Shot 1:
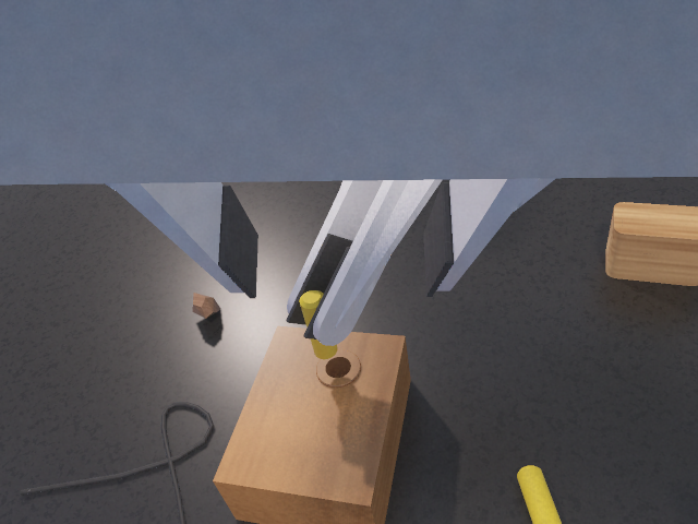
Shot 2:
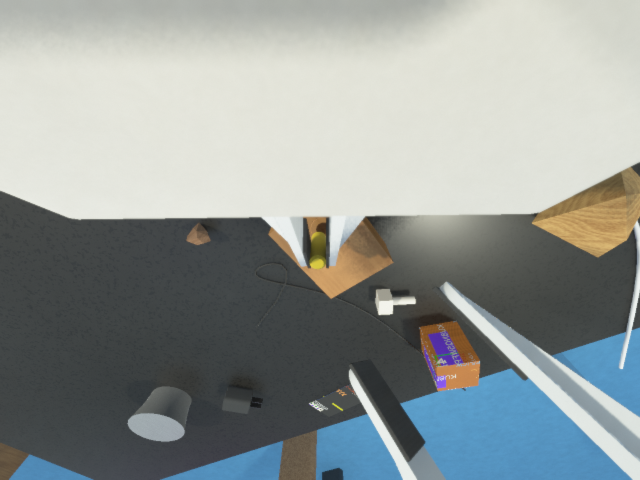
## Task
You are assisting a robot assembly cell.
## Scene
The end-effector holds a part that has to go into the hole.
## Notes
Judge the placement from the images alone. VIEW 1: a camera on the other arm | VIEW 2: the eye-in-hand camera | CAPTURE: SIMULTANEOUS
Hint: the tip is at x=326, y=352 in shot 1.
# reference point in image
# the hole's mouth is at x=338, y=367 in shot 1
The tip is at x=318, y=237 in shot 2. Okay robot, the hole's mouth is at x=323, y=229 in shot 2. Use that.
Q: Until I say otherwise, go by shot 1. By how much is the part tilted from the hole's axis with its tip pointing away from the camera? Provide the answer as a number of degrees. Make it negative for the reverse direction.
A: 0.0
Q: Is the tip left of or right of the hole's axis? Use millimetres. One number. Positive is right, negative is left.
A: -3.3
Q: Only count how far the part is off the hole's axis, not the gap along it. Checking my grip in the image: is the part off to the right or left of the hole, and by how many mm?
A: Left, 3.3 mm
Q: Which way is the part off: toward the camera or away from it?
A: Away from the camera, 2.5 mm.
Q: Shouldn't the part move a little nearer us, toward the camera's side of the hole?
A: Yes
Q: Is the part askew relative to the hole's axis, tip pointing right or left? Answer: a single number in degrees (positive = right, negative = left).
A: 0.0
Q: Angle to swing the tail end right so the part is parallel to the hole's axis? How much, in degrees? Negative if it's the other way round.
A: 0.0
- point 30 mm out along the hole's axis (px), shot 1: x=326, y=322
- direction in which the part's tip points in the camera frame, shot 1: [0.14, 0.75, 0.65]
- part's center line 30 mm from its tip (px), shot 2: x=317, y=259
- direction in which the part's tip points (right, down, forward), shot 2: [0.00, -0.50, 0.87]
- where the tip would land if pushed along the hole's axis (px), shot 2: x=319, y=231
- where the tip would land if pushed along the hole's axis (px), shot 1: x=329, y=364
